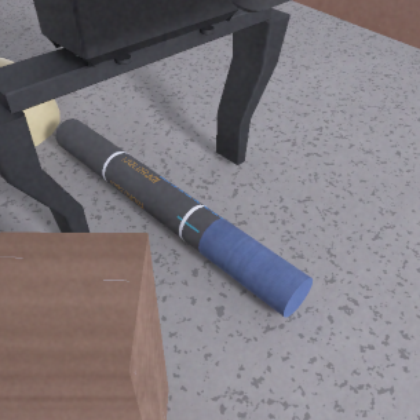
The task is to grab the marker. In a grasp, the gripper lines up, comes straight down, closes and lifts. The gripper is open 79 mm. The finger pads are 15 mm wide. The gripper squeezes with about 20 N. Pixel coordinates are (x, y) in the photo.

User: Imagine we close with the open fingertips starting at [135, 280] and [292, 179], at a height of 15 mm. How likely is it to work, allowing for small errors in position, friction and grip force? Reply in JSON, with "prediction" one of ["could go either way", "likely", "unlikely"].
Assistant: {"prediction": "unlikely"}
